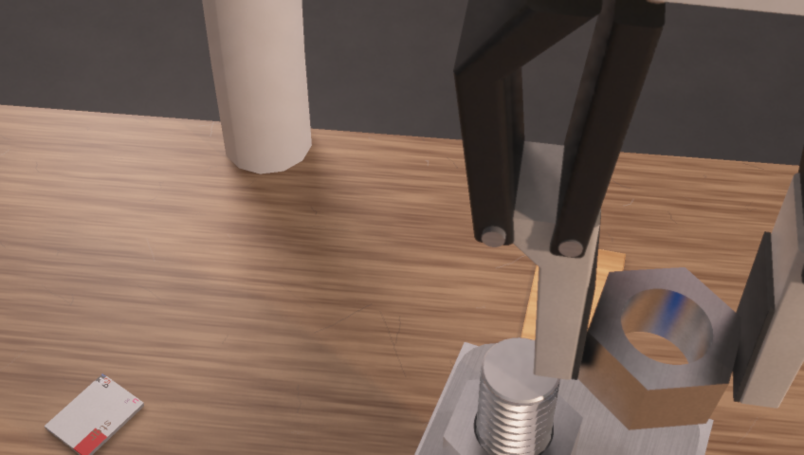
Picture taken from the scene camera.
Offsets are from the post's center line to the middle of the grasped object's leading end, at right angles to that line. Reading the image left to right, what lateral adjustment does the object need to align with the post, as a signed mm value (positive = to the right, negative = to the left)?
-29 mm
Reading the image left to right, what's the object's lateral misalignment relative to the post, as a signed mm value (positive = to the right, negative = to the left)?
+29 mm
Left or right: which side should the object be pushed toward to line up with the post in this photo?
left
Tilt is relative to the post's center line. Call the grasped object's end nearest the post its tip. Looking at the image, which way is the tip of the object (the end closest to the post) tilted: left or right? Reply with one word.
left
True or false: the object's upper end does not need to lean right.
true
